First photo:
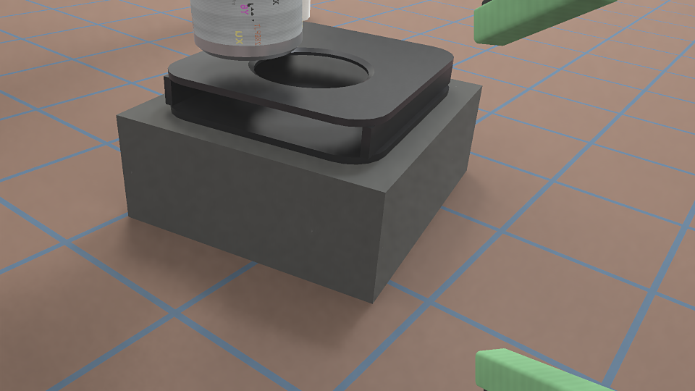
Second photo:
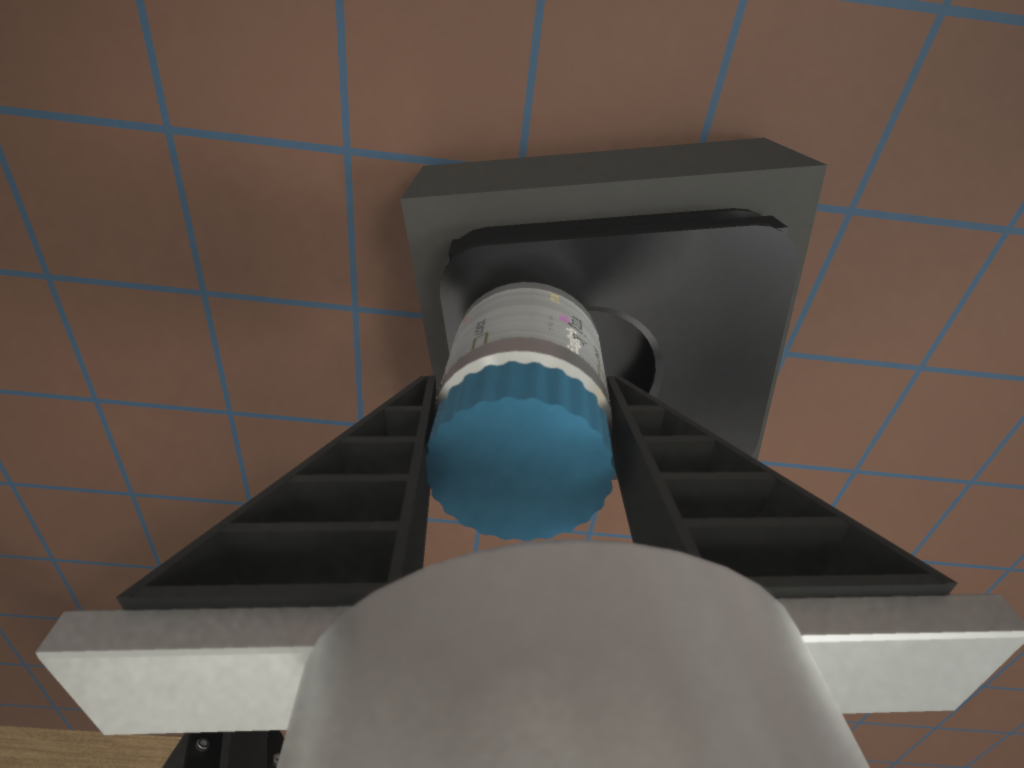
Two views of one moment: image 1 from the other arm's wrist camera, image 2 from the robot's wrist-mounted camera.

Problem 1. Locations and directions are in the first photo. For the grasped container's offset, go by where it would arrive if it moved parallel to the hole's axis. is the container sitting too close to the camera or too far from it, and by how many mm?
too close to the camera, 5 mm
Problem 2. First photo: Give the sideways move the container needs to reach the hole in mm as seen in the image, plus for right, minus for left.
+23 mm
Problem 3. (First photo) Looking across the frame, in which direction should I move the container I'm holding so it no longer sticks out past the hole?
To the right.
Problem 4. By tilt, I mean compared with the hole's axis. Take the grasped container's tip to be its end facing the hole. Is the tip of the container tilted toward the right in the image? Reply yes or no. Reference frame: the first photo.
yes
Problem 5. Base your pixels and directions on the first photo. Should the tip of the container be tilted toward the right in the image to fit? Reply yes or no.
no
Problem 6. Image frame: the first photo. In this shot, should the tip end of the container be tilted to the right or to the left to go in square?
It should be tilted to the left.
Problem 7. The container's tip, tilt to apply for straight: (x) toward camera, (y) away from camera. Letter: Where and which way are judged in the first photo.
x
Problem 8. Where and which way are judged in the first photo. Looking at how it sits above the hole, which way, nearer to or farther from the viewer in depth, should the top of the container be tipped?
Away from the viewer
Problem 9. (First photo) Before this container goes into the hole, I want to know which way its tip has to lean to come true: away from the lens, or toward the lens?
Toward the lens
